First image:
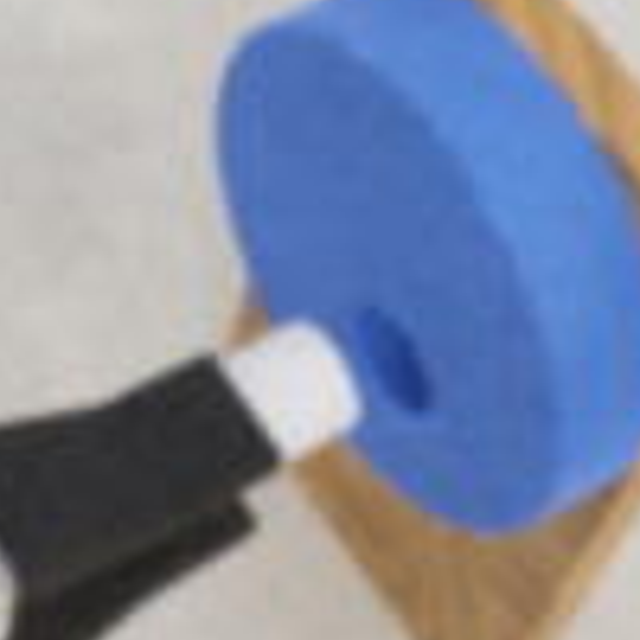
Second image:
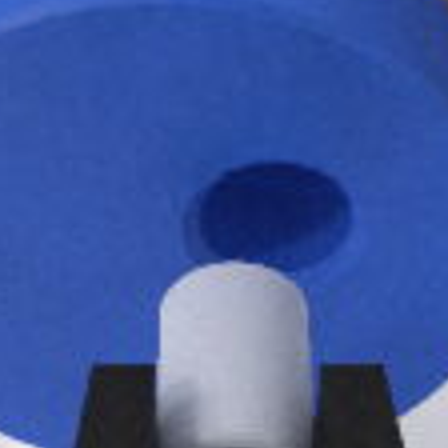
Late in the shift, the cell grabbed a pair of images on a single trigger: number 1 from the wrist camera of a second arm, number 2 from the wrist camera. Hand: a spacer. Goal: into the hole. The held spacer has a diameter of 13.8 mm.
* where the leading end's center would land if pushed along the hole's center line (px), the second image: [235, 242]
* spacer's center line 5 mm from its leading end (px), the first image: [287, 393]
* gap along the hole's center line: 9.3 mm
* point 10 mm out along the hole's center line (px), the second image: [274, 308]
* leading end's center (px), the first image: [321, 373]
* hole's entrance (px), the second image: [274, 231]
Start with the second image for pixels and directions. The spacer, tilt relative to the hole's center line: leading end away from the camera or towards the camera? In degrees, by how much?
away, 0.7°
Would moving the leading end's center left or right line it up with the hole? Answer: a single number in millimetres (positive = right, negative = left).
3.8
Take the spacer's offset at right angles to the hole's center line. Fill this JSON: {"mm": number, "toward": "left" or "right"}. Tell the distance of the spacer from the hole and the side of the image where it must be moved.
{"mm": 3.8, "toward": "right"}
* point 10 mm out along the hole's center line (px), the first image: [319, 401]
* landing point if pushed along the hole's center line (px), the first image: [384, 340]
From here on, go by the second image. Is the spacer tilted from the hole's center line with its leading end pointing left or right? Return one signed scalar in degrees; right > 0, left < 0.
-1.8
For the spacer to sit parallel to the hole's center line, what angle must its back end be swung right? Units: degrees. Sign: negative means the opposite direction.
-1.8
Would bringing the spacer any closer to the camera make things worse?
No
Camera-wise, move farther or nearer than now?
Nearer
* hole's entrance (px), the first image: [386, 365]
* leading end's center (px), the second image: [233, 315]
